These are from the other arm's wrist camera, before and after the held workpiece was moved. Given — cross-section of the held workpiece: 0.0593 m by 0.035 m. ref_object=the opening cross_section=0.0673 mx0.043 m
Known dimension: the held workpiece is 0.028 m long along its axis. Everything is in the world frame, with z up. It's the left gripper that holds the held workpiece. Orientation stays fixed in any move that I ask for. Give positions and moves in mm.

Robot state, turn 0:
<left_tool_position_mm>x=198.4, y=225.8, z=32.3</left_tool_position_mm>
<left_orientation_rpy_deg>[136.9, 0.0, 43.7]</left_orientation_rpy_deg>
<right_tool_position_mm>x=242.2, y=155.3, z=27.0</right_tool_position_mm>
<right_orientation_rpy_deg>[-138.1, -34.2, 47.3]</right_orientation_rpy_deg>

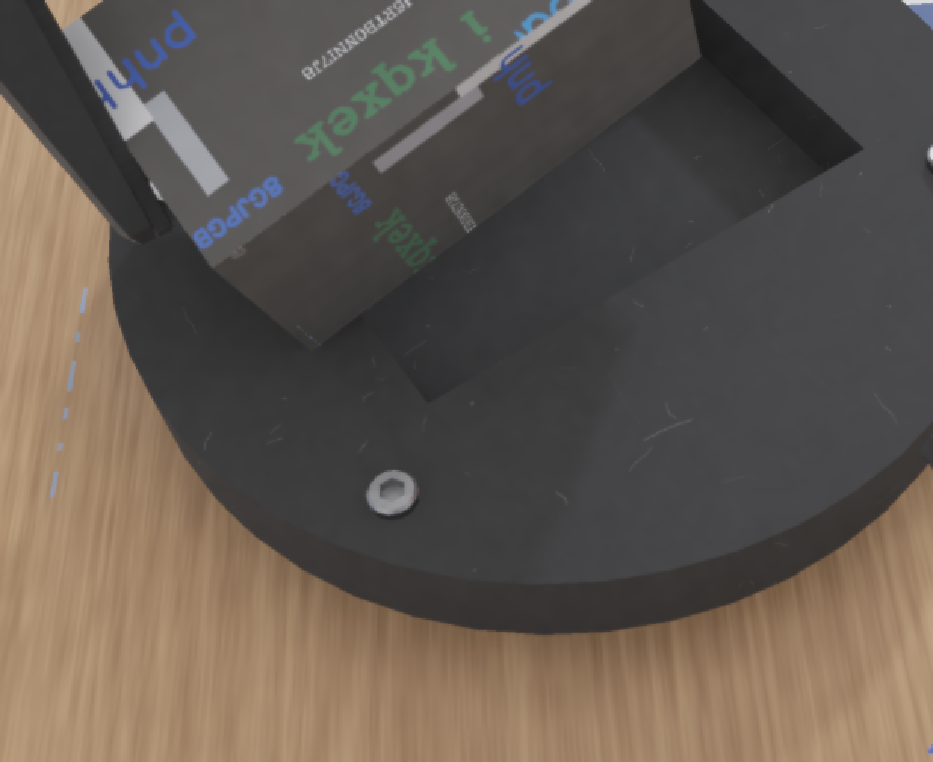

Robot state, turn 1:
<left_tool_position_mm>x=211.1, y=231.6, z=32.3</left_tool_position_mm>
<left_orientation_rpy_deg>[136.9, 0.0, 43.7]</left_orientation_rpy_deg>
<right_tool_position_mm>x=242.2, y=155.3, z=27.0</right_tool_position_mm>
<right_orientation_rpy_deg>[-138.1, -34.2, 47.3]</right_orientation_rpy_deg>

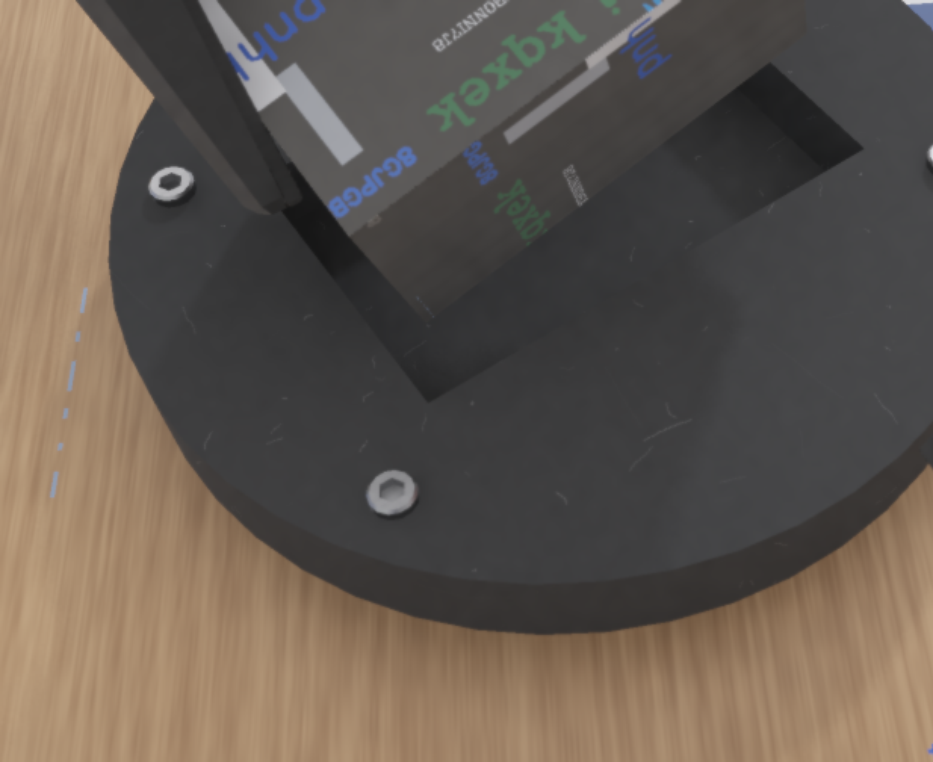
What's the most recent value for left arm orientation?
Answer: [136.9, 0.0, 43.7]
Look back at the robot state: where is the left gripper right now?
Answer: x=211.1, y=231.6, z=32.3
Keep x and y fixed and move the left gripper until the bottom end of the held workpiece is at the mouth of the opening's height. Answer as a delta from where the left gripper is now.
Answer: x=0.0, y=0.0, z=-10.9
